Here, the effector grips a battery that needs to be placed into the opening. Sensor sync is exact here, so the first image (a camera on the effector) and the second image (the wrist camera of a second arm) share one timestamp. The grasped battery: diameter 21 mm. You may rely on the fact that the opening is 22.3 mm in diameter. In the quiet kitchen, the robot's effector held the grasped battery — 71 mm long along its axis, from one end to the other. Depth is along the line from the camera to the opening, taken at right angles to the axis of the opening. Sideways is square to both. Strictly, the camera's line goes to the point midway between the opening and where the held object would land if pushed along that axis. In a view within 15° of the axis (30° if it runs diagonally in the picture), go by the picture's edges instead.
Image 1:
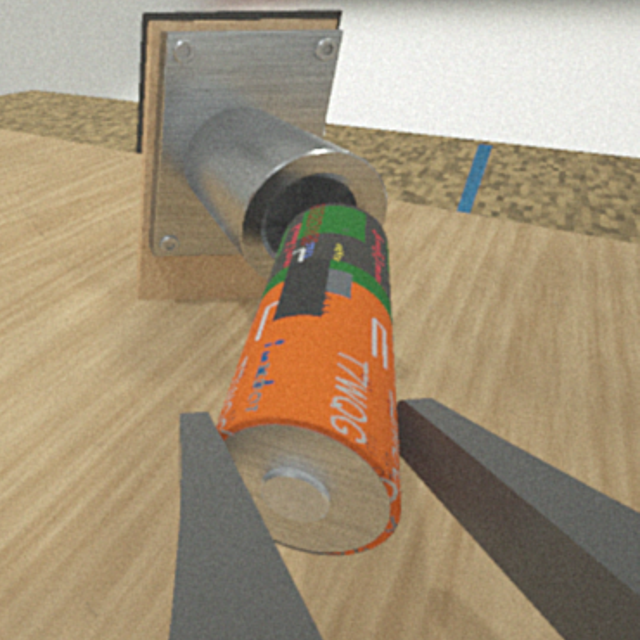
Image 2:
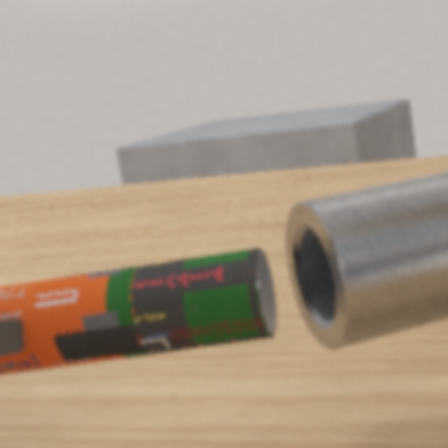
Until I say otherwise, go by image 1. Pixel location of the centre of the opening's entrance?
[313, 223]
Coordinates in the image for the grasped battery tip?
[333, 247]
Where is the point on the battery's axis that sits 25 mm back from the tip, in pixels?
[324, 302]
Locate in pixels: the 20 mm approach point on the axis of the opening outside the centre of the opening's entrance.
[357, 259]
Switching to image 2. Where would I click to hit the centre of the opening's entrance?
[313, 276]
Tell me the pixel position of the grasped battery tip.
[267, 292]
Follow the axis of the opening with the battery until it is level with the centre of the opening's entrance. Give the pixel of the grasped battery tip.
[313, 281]
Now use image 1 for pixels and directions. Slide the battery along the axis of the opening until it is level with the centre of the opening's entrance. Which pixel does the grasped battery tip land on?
[310, 228]
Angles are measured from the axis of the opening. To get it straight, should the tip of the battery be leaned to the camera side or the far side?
Lean it 22° to the camera side.
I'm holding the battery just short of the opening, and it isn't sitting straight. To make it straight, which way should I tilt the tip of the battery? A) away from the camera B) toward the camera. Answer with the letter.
B
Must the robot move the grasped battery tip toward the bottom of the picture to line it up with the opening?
No
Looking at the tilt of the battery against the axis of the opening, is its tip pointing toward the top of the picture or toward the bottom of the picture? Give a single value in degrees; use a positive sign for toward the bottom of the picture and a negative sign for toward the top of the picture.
-19
